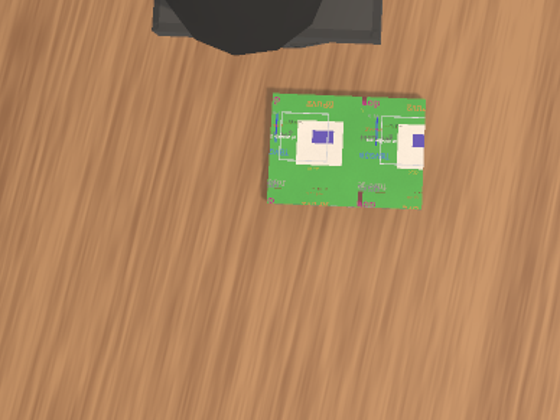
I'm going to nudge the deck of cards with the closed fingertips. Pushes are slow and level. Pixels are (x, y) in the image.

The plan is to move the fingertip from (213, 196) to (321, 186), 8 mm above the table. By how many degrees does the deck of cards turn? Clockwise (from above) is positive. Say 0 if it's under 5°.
-14
